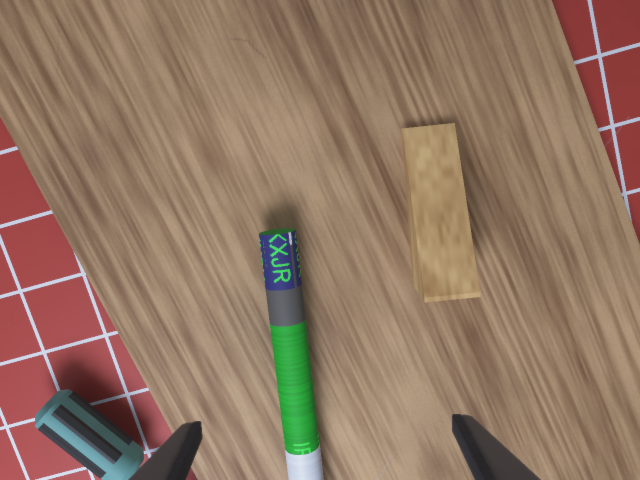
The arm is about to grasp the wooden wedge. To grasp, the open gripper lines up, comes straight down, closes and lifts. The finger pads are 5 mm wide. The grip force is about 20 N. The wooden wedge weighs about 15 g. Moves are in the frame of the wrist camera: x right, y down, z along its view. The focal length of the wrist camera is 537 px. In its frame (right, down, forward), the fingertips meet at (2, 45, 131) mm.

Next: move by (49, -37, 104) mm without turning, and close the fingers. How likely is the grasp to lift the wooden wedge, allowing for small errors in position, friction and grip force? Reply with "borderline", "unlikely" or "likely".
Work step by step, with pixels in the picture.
Open fingertips: (365, 262) and (504, 258)
Their height above the table: 6 mm
Way in: clear.
The fingers overlap it by 20 mm from their tips.
Width at the pads: 22 mm
Once gripped, the pads press on it head-on.
Weight: about 15 g
Center of mass: (438, 230), 14 mm horizontally from the middle of where it's gripped
The pads can hold that.
Answer: likely
